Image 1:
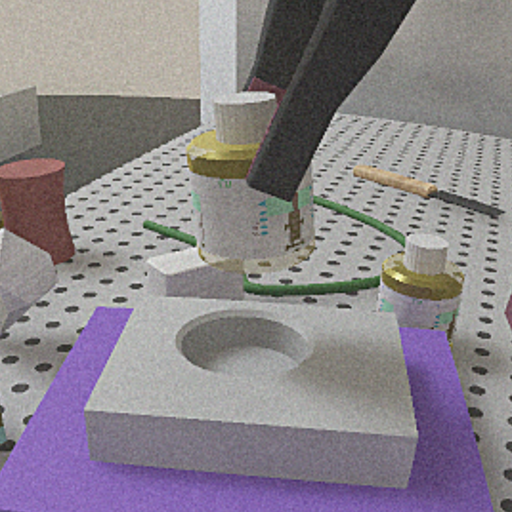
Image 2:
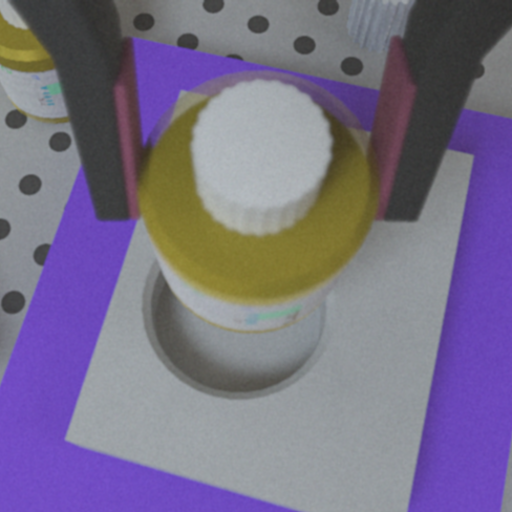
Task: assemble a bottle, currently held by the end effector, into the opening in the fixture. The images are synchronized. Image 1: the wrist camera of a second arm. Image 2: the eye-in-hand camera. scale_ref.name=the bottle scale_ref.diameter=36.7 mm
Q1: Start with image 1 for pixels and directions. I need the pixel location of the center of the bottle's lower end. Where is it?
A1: (256, 252)
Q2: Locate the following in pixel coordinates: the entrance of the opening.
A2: (244, 340)
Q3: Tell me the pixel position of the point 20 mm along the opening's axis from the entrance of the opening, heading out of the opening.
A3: (246, 286)
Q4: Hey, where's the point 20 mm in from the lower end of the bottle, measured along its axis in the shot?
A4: (252, 192)
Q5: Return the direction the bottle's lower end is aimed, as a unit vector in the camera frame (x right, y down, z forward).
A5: [0.12, 0.81, 0.58]
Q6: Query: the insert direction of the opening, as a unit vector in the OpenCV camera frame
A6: [0.02, 0.82, 0.58]
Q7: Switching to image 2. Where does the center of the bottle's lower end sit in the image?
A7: (250, 244)
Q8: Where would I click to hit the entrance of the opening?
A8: (238, 302)
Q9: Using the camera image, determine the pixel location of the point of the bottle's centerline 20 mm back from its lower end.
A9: (253, 213)
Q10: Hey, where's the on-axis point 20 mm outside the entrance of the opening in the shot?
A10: (239, 276)
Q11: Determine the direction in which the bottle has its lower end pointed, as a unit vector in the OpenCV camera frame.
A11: [0.05, 0.22, 0.98]
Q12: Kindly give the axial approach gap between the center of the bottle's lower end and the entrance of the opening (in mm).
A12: 33
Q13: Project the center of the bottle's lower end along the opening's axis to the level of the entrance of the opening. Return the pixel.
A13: (246, 292)
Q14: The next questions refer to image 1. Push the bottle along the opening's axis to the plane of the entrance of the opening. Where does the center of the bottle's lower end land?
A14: (253, 342)
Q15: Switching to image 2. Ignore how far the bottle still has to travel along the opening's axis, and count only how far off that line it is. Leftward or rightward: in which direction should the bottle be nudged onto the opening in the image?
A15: Leftward
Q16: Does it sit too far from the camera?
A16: Yes.
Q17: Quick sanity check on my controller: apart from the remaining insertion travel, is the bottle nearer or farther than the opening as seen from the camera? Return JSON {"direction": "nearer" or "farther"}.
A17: {"direction": "farther"}
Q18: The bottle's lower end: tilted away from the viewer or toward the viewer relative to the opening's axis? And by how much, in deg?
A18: 5° away
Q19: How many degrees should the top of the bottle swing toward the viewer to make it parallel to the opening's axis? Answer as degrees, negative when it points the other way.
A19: -5
